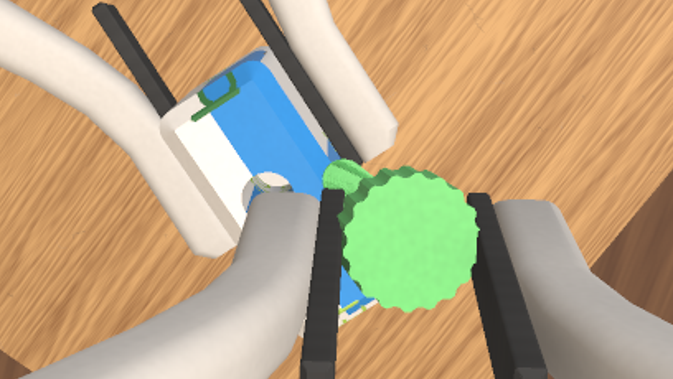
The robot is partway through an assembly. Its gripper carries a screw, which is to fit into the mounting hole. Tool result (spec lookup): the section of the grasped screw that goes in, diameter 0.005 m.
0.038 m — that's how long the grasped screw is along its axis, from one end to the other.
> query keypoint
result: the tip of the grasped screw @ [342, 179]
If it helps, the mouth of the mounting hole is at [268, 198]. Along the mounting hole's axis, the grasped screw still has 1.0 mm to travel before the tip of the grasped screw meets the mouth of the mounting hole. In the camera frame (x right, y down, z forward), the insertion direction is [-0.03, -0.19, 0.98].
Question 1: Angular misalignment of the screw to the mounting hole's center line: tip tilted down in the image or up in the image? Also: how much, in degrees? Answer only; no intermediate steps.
down, 2°
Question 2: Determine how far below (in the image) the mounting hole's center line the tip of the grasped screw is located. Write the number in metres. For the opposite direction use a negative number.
-0.002
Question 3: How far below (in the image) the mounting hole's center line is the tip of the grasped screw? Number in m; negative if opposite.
-0.002
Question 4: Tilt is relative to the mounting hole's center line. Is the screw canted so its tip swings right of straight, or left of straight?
Left
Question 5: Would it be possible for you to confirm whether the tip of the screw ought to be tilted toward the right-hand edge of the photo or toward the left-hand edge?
It ought to be tilted toward the right-hand edge.
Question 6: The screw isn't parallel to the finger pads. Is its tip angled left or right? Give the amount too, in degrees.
left, 10°
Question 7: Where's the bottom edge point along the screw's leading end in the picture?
[342, 199]
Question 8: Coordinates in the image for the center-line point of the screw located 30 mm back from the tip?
[394, 226]
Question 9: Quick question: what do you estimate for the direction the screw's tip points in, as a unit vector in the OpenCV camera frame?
[-0.18, -0.15, 0.97]
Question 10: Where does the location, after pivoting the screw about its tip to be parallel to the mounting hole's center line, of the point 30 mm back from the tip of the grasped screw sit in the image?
[345, 241]
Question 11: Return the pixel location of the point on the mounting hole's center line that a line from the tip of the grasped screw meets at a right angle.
[267, 200]
